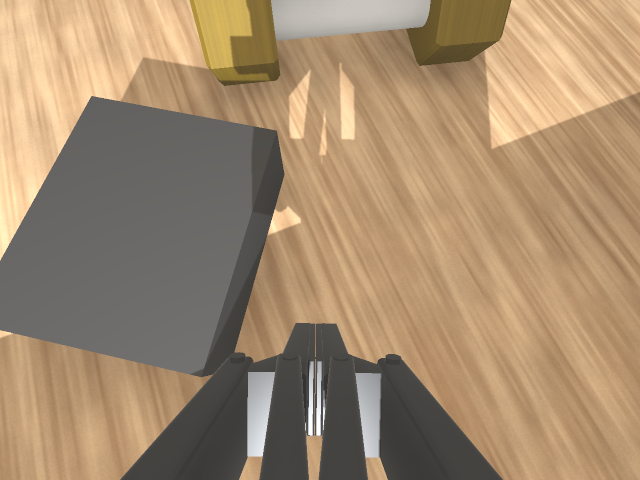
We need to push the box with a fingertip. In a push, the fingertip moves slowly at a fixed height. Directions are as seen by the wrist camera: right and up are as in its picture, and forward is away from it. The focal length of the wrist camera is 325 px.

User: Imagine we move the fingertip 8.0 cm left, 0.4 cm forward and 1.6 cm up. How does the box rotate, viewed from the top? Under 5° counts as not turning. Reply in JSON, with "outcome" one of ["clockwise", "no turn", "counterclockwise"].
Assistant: {"outcome": "clockwise"}

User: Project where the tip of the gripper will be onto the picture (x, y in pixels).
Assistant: [134, 311]

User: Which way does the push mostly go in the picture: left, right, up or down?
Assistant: left

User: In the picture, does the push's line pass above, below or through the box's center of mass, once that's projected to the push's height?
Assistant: Below it

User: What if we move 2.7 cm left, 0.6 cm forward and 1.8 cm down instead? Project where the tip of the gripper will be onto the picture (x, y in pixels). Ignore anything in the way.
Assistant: [256, 386]

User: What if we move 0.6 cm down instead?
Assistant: [315, 363]

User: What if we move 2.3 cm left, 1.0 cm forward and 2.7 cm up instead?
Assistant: [265, 284]
